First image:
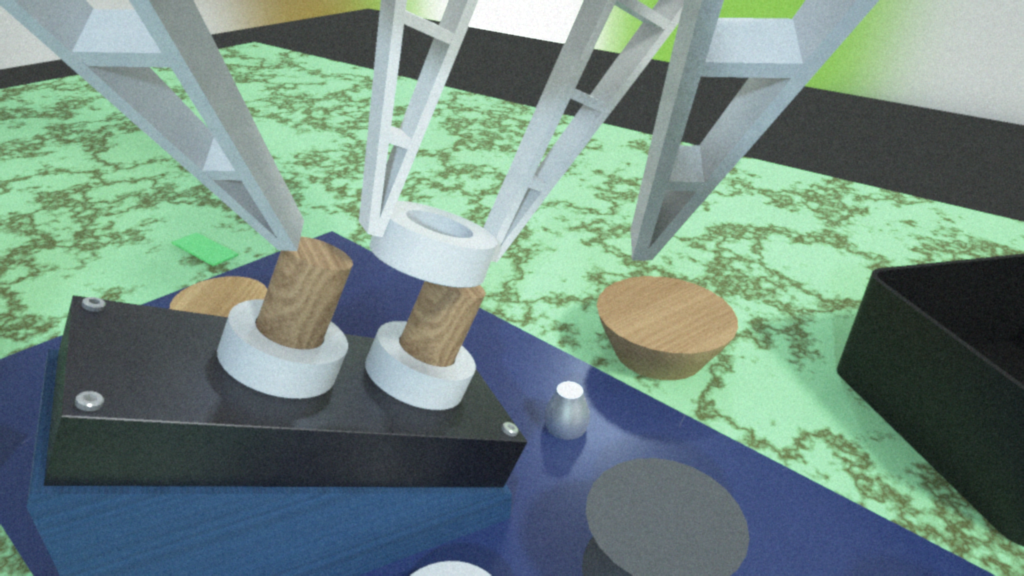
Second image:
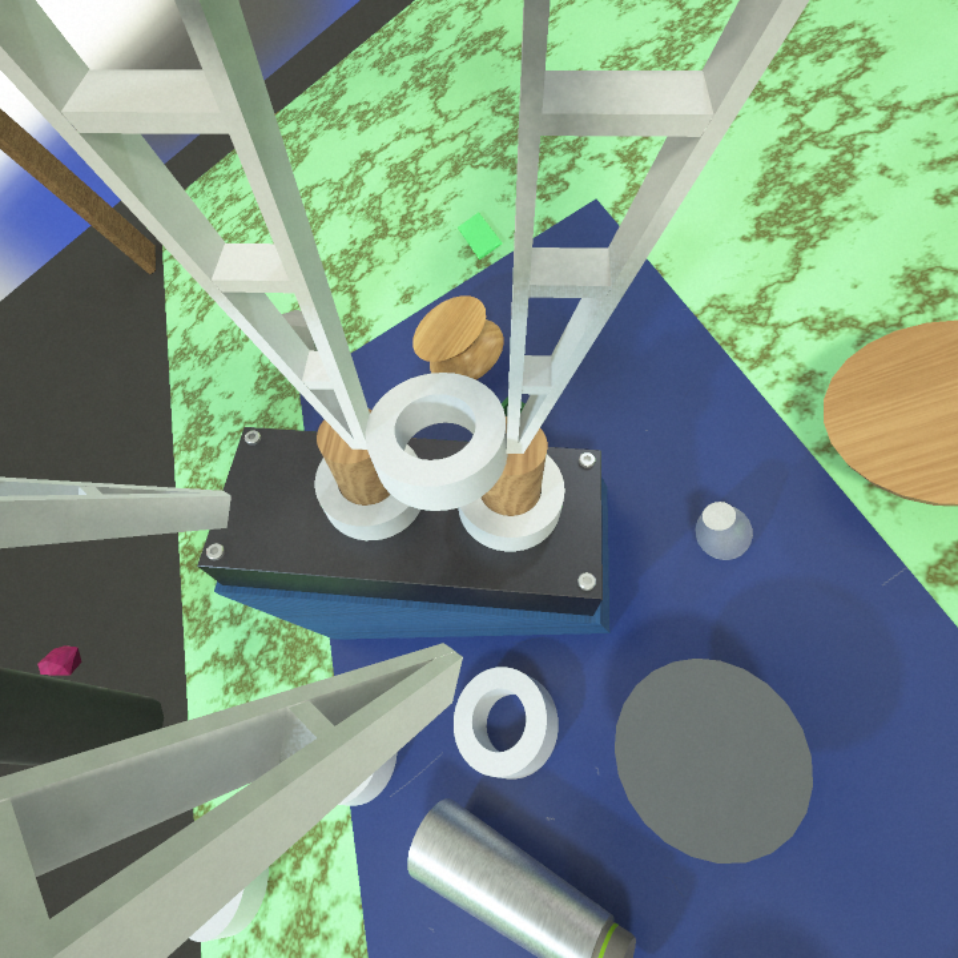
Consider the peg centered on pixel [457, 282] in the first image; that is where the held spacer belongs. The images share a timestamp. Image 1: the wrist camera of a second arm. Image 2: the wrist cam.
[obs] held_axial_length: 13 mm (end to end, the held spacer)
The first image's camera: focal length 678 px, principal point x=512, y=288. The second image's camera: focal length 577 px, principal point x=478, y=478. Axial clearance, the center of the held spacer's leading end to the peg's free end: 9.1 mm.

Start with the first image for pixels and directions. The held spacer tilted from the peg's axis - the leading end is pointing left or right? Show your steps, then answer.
Leading end at x=427, y=261
10 mm back along its center line: x=437, y=232
If it were straight, that would be at x=439, y=233
The difference has a component of 2.8 px left
At about 3.22 px/mm, that's 2.8 / 3.22 = 0.9 mm
Its back end leans asin(0.9 / 10) = 5° that way, so its leading end points right
Final answer: Right
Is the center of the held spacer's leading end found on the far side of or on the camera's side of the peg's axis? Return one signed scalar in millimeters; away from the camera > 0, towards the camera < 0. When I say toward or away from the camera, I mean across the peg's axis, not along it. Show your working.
The first image: leading end at x=427, y=261, peg at x=457, y=282
The second image: leading end at x=441, y=453, peg at x=512, y=444
Let g be the gap along the axis, d the offset away from the first image's camera, and s the offset to the right in the first image
s ≈ -11.8 mm
In the first image it looks 2.2 mm out along the axis: 0.94 g + 0.33 d + 0.01 s = 2.2
In the second image it looks -20.1 mm across the axis (right is positive): 0.53 d + 0.85 s = -20.1
Solving: g = 9.1 mm, d = -19.0 mm
Final answer: -19.0
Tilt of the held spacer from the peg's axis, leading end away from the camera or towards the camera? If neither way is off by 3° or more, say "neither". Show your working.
If it were straight, the held spacer would be seen about 71° from end-on
It's seen about 72° from end-on
Its back end leans 72 - 71 = 1° away from the camera, so its leading end points towards the camera
Final answer: neither
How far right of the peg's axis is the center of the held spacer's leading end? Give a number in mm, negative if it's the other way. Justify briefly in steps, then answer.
Leading end at x=427, y=261, peg at x=457, y=282
Gap along the axis ≈ 9.1 mm
Pushed straight on, it lands at x=417, y=286
Its miss has a component of 35.3 px left
Scale that way ≈ 2.99 px/mm
Offset = 35.3 / 2.99 = 11.8 mm
Final answer: -11.8
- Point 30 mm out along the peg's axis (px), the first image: x=492, y=205
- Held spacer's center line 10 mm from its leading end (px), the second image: x=436, y=432
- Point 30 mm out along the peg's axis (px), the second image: x=516, y=384
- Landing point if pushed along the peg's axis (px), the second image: x=444, y=468
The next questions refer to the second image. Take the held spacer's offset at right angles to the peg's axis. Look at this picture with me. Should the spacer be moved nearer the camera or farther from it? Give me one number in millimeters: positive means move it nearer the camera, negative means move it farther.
-7.5 mm
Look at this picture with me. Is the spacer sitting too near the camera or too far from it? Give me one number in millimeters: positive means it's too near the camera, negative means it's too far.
+7.5 mm
